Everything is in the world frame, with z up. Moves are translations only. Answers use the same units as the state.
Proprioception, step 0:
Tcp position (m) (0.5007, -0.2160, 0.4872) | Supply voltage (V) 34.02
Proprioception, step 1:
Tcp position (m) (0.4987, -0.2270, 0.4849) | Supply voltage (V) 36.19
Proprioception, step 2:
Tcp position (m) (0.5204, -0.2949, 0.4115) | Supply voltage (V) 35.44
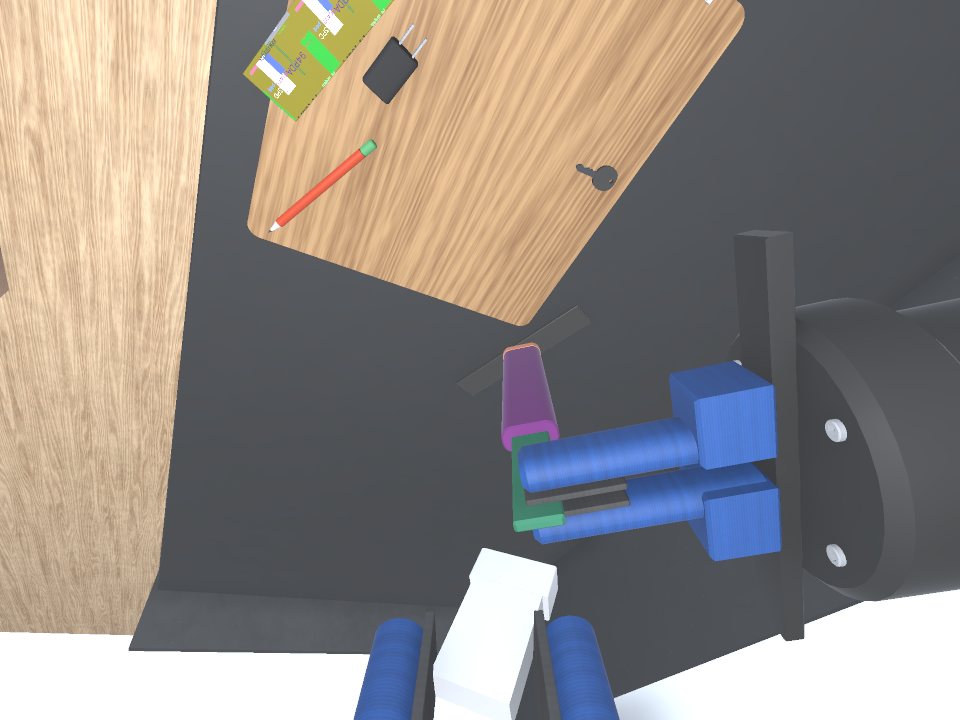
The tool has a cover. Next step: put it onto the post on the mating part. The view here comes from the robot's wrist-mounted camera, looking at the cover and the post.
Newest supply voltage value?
35.44 V
